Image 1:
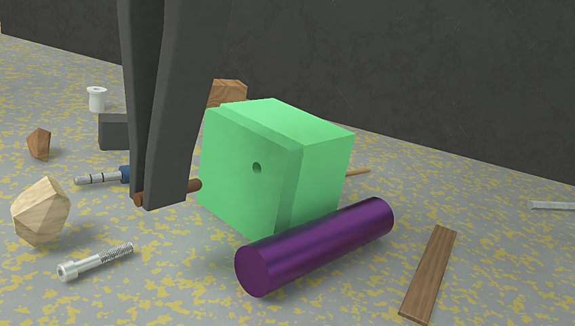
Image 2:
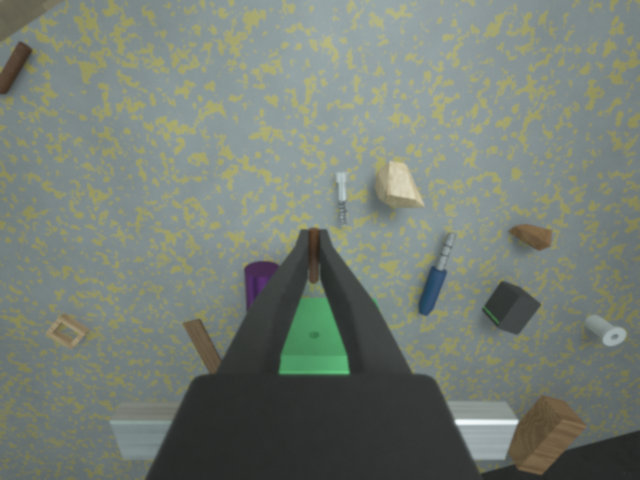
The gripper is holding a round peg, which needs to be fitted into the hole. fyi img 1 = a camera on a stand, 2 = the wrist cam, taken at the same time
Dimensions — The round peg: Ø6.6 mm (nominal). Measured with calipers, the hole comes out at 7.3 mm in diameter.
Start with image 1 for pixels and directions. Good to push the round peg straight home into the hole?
Yes. It's lined up and straight, so guide it straight in.
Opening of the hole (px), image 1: (256, 168)
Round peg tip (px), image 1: (200, 183)
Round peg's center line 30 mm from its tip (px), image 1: (148, 197)
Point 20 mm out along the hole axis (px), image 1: (229, 175)
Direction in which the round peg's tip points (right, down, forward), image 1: [0.67, -0.18, 0.72]
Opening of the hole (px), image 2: (314, 334)
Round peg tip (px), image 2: (313, 283)
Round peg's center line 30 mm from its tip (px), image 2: (313, 238)
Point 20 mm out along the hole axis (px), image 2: (314, 309)
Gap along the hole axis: 39.4 mm
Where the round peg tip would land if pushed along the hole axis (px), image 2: (313, 334)
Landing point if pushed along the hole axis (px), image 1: (257, 168)
